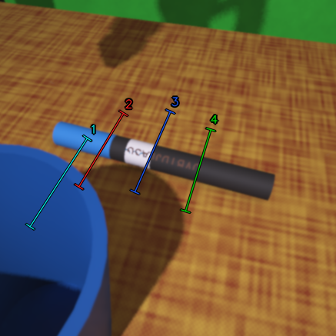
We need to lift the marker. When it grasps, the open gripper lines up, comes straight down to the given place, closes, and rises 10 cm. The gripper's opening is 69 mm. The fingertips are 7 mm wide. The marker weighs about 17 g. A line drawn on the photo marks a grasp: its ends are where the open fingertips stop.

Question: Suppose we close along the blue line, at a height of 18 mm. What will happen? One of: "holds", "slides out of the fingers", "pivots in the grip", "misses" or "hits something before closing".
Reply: misses
